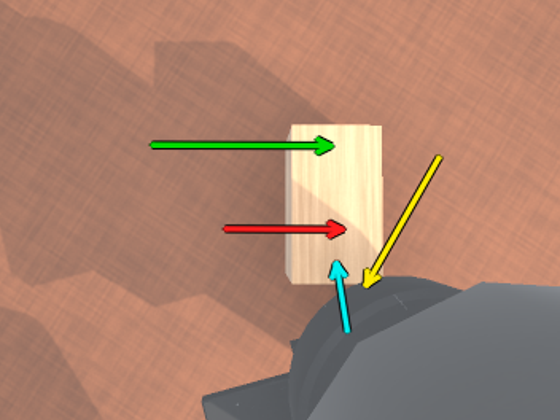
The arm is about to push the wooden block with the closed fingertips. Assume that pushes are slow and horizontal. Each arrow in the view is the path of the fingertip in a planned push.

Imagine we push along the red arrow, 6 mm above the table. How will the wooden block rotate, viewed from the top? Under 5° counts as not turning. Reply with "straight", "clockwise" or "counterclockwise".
counterclockwise
